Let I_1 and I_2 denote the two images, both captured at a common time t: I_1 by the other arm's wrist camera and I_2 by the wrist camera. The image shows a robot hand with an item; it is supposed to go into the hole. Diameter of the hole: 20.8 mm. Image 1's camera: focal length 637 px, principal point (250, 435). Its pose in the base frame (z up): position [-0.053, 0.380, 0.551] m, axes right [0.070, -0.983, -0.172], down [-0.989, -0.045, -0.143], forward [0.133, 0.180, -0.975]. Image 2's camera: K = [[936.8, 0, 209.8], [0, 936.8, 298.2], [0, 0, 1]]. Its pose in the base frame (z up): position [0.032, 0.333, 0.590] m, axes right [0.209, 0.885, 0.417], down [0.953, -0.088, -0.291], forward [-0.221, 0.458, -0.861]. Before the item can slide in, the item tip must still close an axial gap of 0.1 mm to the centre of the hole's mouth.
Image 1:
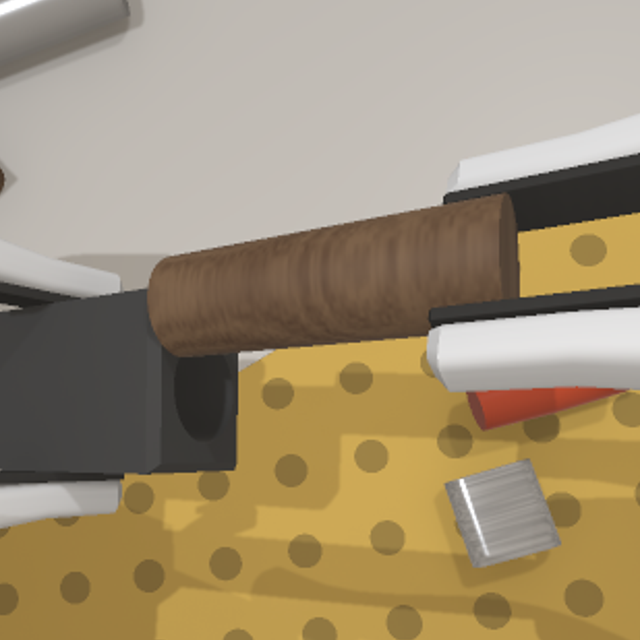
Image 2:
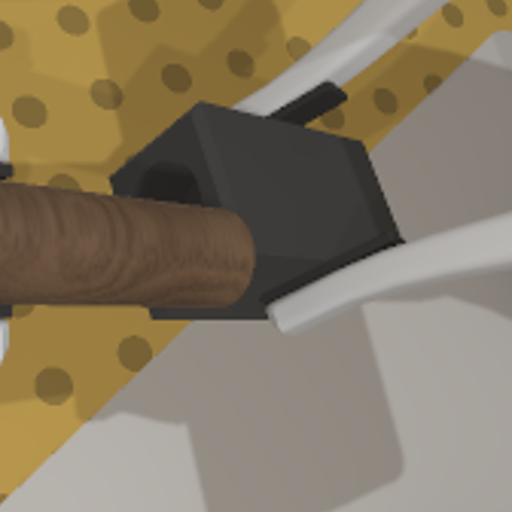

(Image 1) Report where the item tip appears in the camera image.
(179, 307)

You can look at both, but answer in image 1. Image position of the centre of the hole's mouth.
(205, 391)

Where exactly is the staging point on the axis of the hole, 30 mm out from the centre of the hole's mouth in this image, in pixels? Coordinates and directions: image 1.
(346, 384)

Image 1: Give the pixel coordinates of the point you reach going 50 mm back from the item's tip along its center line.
(450, 270)

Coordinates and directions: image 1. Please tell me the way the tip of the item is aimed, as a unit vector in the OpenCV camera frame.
[-0.86, 0.01, 0.51]

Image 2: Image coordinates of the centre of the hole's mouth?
(164, 211)

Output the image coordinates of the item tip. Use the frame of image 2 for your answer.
(217, 258)

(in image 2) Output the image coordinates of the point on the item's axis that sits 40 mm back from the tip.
(45, 246)

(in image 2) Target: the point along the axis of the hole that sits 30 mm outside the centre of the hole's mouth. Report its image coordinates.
(42, 196)

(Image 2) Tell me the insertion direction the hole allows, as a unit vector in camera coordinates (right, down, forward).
[0.68, 0.02, 0.73]

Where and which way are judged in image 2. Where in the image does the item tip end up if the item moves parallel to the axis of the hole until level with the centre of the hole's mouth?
(217, 258)

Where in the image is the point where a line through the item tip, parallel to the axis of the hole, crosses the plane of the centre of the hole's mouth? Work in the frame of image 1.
(178, 307)

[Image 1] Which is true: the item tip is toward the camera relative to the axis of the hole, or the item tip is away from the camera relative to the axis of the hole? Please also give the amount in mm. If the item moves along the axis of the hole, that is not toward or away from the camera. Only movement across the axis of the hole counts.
Toward, 6.0 mm

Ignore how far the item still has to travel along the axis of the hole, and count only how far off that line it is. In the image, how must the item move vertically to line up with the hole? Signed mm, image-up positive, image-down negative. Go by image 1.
-16.6 mm

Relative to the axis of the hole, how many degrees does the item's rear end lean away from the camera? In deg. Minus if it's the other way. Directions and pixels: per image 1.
0
